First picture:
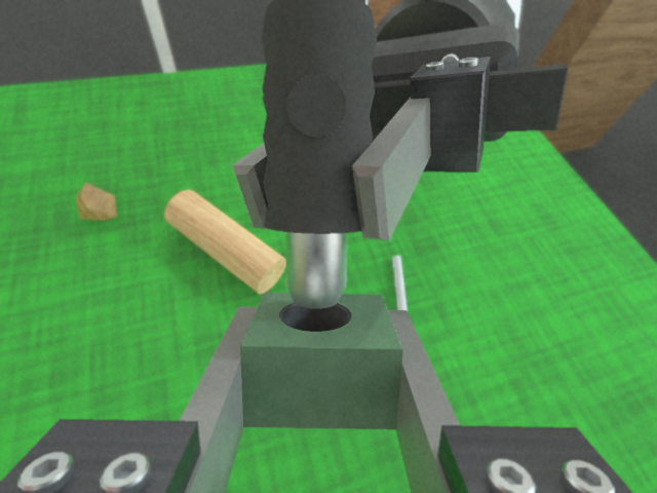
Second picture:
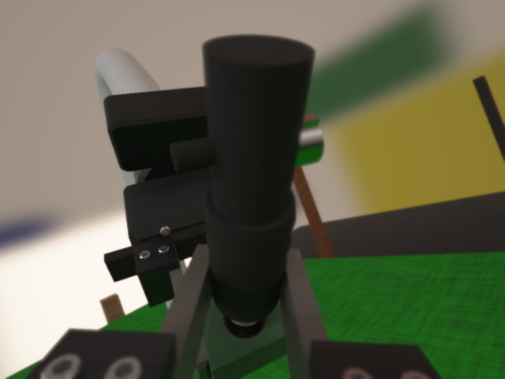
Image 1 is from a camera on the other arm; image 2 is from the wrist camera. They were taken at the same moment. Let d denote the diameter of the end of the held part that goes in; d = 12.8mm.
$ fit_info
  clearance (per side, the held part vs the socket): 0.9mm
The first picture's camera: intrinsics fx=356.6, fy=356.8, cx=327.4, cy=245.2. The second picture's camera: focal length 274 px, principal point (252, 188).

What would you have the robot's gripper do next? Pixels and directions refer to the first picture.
Tilt the held part's tail end 4° toward the camera, pivoting on its tip. Then guide it straight in.
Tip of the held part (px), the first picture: (315, 300)
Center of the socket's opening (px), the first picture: (315, 314)
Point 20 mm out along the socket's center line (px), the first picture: (316, 223)
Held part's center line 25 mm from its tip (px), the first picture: (317, 182)
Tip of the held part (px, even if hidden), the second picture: (245, 311)
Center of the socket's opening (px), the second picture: (245, 316)
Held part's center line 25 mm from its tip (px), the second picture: (247, 272)
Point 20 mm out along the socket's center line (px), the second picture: (244, 284)
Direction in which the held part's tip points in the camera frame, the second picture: [-0.04, 0.76, 0.65]
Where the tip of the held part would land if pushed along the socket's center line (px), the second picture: (245, 316)
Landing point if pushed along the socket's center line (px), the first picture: (315, 314)
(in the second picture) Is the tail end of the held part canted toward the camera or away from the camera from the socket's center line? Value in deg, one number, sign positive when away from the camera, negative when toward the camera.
-4
